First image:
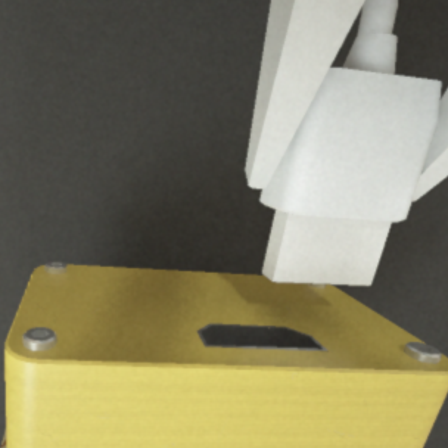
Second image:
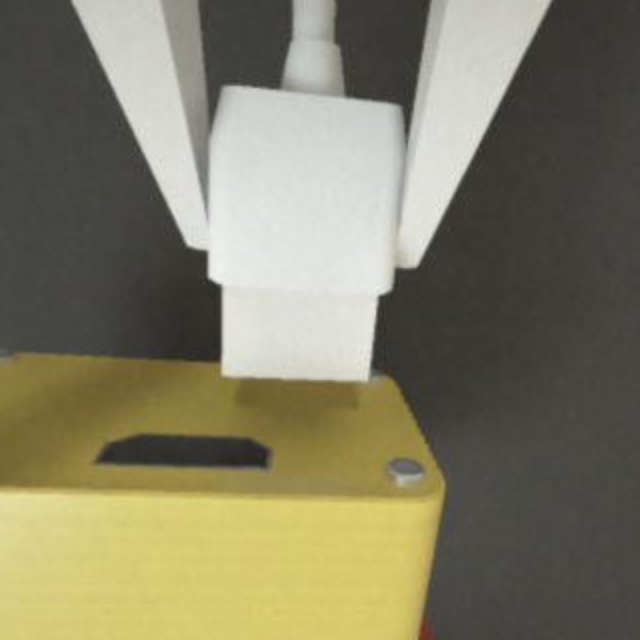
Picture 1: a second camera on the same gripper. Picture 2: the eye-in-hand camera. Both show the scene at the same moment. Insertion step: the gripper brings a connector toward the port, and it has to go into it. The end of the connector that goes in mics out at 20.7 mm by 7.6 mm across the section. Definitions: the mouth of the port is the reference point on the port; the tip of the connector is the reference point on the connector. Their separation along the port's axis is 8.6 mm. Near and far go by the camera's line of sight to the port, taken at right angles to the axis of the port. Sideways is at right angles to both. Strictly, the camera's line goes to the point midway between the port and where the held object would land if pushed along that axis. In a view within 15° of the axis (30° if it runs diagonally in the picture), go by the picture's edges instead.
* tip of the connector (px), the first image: (311, 277)
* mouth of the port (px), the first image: (257, 336)
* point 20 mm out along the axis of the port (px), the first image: (282, 228)
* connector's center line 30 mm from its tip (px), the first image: (354, 116)
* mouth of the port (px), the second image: (189, 450)
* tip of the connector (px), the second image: (295, 370)
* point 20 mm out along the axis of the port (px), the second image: (187, 304)
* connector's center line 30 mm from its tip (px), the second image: (308, 152)
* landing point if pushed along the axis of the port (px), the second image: (291, 422)
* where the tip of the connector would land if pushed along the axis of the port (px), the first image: (301, 316)
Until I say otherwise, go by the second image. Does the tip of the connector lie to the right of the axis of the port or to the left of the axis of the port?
right
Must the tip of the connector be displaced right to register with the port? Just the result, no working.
no
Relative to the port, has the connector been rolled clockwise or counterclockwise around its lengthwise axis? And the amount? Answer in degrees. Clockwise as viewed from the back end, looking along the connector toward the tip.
counterclockwise, 2.3 deg
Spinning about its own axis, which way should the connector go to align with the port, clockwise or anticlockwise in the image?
It should go clockwise.
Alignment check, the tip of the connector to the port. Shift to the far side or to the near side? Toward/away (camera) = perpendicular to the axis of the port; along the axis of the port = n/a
near side
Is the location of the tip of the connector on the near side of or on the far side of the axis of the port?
far side
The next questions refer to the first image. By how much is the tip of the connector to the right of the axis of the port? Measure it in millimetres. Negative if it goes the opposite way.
6.7
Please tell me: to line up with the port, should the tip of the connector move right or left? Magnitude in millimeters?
left, 6.7 mm
